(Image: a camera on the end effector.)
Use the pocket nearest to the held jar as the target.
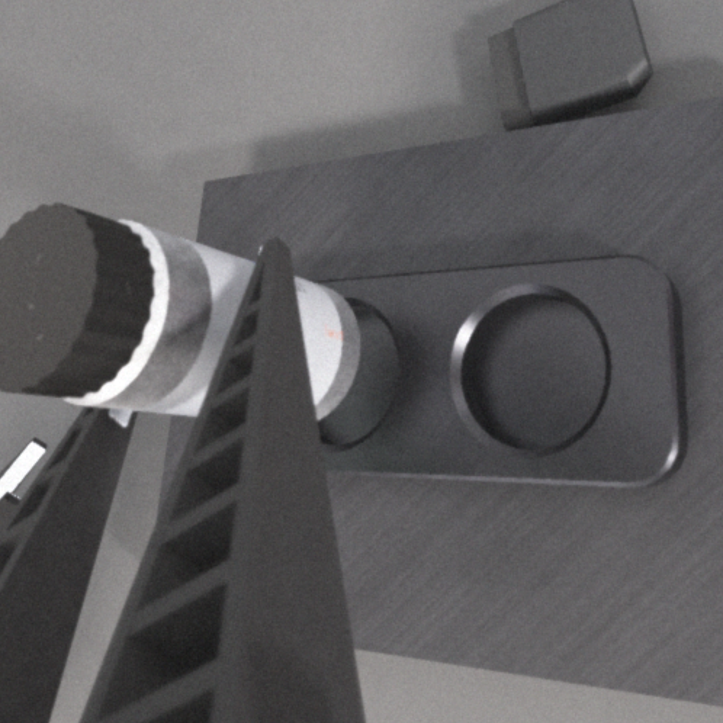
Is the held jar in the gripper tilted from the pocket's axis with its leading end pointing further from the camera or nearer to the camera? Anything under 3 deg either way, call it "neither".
neither

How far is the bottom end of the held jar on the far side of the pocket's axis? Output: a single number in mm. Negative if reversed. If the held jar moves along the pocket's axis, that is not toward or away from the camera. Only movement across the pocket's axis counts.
-4

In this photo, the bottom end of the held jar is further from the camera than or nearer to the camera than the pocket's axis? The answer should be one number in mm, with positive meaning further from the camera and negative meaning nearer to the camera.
-4

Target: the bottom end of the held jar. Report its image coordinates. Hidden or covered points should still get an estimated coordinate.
x=307, y=354

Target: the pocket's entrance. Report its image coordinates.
x=334, y=372

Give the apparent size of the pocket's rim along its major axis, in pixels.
142 px

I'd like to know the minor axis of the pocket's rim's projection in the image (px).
112 px

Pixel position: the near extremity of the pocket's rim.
x=392, y=386

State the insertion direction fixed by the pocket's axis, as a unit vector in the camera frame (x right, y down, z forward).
[0.45, 0.29, 0.84]

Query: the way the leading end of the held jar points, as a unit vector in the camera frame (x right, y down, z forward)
[0.47, 0.28, 0.84]

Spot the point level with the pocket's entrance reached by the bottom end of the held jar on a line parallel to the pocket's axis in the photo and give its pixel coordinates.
x=348, y=364

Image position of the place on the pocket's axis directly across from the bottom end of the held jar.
x=292, y=363

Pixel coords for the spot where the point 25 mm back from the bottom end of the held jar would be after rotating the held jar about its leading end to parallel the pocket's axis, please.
x=238, y=337
